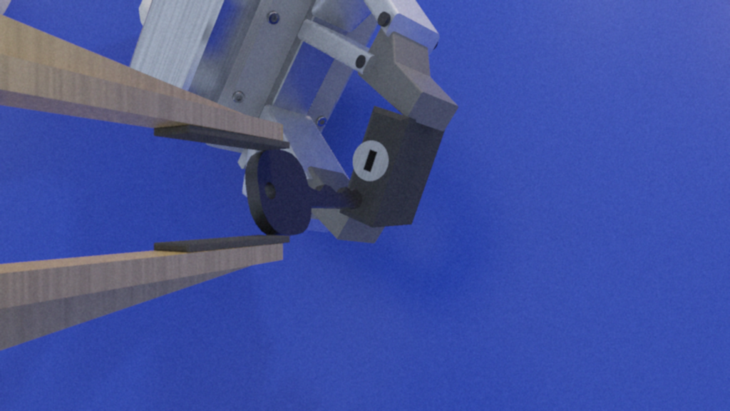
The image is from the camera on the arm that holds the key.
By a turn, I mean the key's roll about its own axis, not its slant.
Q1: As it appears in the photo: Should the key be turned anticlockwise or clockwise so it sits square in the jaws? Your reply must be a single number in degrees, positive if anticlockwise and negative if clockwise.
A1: -11
